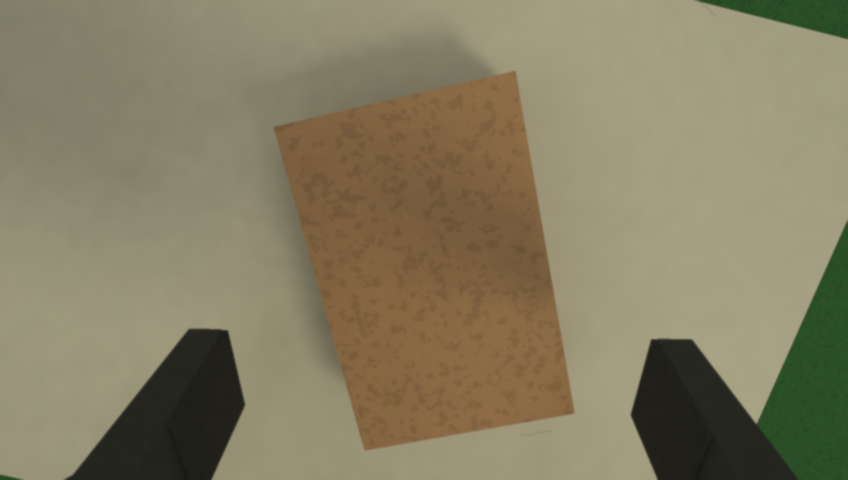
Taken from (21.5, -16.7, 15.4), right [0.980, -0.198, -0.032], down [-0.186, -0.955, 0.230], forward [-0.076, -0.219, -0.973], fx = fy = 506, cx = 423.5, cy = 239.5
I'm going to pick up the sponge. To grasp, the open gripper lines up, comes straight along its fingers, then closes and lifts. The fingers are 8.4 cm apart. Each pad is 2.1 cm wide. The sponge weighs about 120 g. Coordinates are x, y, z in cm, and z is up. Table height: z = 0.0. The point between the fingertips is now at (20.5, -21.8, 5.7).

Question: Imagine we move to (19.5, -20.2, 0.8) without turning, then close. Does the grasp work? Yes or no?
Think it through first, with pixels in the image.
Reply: Open fingertips: (256, 249) and (537, 254)
Their height above the table: 0.8 cm
Way in: a finger hits the sponge at (552, 327).
Answer: No

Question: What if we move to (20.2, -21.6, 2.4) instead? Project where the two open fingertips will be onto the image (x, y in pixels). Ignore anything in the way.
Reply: (274, 305) and (582, 311)

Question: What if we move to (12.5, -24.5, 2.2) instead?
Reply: (57, 436) and (333, 444)

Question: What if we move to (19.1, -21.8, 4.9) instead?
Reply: (193, 362) and (564, 370)

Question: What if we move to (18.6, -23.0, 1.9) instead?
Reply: (239, 355) and (527, 362)

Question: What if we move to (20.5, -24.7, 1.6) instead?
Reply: (317, 392) and (597, 399)
